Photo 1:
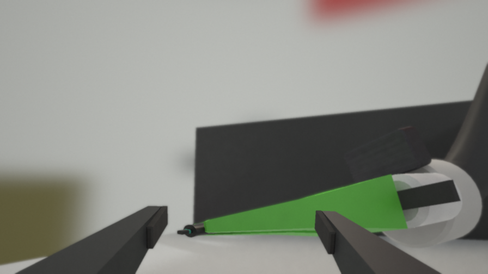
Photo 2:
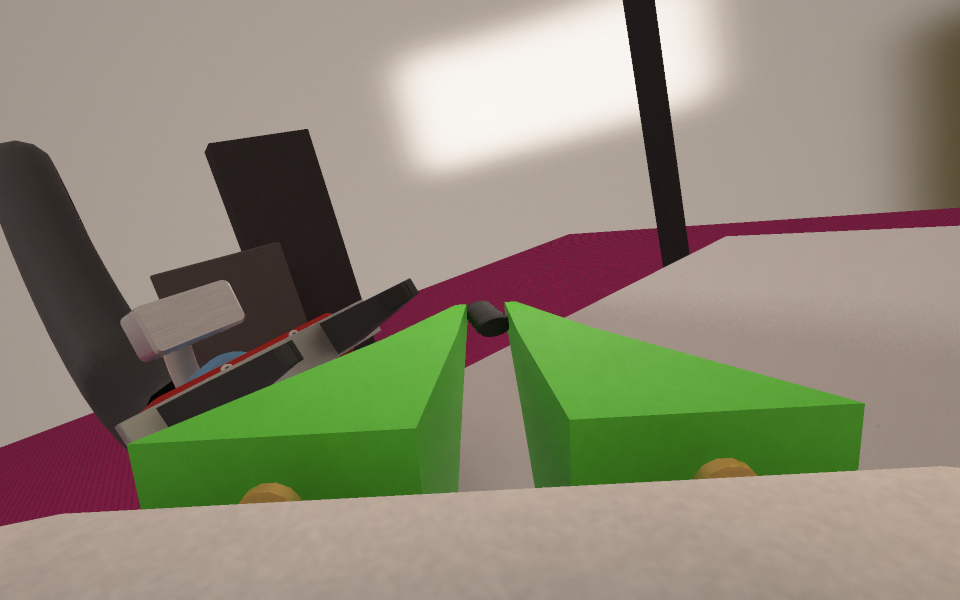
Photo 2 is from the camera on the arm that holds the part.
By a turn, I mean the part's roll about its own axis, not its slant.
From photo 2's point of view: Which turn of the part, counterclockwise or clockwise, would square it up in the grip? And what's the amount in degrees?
11 deg clockwise

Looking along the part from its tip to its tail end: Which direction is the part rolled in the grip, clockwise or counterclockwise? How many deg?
11 deg clockwise

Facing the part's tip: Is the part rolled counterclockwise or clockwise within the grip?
Clockwise

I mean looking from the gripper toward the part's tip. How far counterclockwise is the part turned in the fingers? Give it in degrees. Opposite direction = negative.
11
